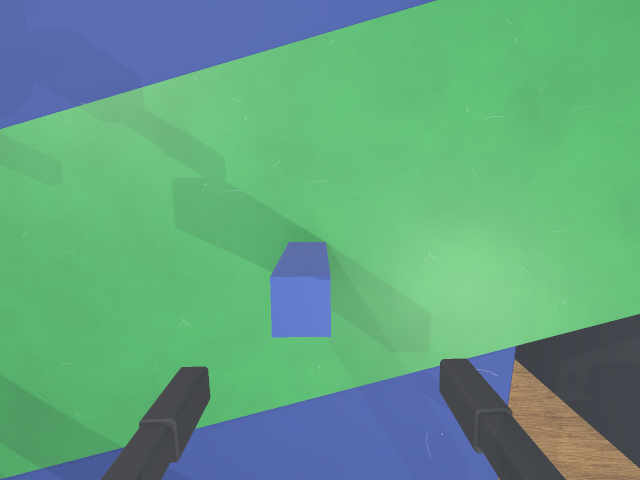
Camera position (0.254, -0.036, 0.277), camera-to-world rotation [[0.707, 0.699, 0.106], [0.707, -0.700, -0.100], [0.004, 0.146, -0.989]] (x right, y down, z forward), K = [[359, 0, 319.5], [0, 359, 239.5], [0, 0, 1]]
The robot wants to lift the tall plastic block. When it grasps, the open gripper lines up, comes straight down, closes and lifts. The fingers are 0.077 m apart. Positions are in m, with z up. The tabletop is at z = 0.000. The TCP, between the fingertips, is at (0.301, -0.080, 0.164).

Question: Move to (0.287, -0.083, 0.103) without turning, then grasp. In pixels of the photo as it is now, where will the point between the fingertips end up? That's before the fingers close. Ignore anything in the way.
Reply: (299, 301)

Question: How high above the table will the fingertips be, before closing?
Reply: 0.103 m

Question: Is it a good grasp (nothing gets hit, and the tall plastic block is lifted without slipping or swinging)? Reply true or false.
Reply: true

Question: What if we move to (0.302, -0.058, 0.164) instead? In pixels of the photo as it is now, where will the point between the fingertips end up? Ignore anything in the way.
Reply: (374, 338)

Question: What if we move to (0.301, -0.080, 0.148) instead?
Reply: (323, 356)

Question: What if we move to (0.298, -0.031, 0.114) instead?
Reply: (393, 247)

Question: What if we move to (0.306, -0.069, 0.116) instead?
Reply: (347, 316)
